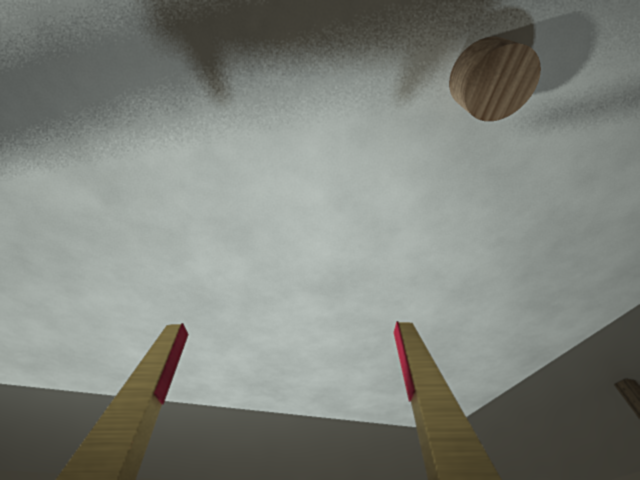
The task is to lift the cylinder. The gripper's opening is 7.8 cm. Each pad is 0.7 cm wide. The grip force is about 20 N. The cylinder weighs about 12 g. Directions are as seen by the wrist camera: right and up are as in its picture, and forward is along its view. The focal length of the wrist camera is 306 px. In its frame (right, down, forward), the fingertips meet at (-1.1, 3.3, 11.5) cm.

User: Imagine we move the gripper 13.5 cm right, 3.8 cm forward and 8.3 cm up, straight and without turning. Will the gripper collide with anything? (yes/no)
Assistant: no

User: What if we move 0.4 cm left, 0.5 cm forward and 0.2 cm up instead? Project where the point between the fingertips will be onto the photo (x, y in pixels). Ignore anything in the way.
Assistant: (281, 318)

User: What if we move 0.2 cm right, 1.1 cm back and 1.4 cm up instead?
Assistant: (293, 294)

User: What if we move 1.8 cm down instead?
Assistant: (290, 374)

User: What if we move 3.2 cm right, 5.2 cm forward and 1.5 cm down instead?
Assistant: (357, 328)

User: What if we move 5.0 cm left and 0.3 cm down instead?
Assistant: (157, 335)

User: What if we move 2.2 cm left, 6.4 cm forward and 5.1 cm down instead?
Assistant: (264, 383)

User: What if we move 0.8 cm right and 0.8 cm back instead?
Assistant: (312, 334)

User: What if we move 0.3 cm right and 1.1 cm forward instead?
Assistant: (301, 320)
